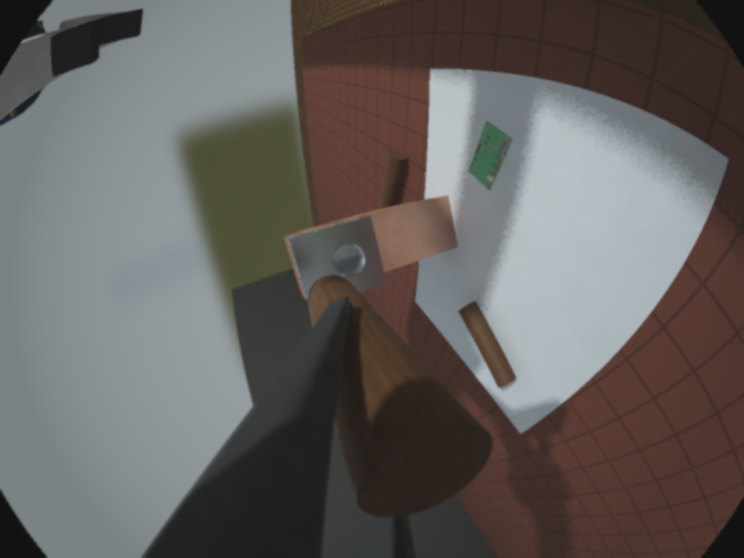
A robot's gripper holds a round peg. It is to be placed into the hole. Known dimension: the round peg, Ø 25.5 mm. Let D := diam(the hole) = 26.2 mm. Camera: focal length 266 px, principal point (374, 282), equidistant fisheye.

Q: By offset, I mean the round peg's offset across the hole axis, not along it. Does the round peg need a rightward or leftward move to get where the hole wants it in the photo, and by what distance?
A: Rightward, 34 mm
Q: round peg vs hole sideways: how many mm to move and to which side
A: 34 mm, right
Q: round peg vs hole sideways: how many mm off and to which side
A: 34 mm, left
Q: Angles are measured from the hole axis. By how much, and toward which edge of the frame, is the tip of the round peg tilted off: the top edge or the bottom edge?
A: 2° toward the top edge
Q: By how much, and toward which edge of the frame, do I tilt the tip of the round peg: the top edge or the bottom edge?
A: 2° toward the bottom edge
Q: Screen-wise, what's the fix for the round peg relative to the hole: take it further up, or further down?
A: Take it further up on the screen.
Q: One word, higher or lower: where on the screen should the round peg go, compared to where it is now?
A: higher
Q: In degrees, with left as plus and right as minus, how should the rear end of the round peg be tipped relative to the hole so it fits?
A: -5°
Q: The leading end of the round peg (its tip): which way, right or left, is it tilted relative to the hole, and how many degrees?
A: Right, 5°
